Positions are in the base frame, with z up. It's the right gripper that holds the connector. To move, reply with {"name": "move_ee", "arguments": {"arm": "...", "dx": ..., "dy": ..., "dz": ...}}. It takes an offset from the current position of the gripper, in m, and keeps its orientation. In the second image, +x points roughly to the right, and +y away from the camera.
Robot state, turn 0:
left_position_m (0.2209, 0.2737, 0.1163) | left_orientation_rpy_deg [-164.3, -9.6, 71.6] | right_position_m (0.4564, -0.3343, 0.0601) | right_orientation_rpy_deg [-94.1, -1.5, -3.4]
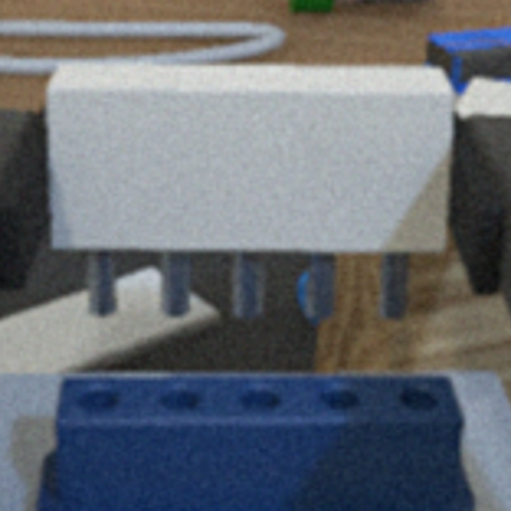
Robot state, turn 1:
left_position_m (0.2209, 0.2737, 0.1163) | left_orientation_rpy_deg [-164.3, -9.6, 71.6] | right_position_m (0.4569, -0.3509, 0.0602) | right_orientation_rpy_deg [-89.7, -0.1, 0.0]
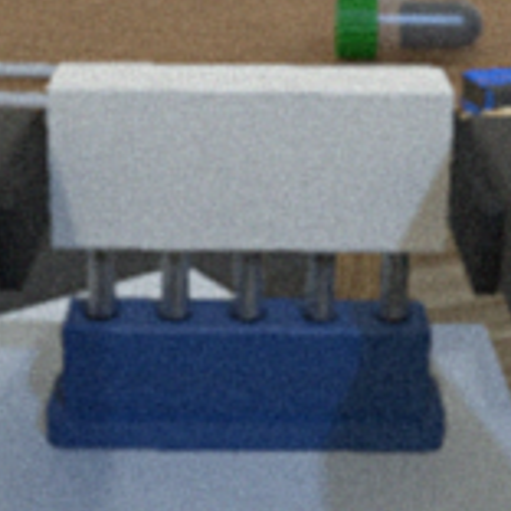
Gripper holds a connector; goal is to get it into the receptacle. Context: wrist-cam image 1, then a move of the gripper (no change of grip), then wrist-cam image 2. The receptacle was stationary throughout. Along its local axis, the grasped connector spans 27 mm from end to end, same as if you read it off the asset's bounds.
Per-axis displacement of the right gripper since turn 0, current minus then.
(0.0005, -0.0166, 0.0001)

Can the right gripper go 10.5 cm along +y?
{"name": "move_ee", "arguments": {"arm": "right", "dx": 0.0000, "dy": 0.1050, "dz": 0.0000}}

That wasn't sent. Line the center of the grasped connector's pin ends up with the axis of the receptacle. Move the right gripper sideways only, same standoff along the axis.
{"name": "move_ee", "arguments": {"arm": "right", "dx": -0.0001, "dy": 0.0002, "dz": 0.0000}}
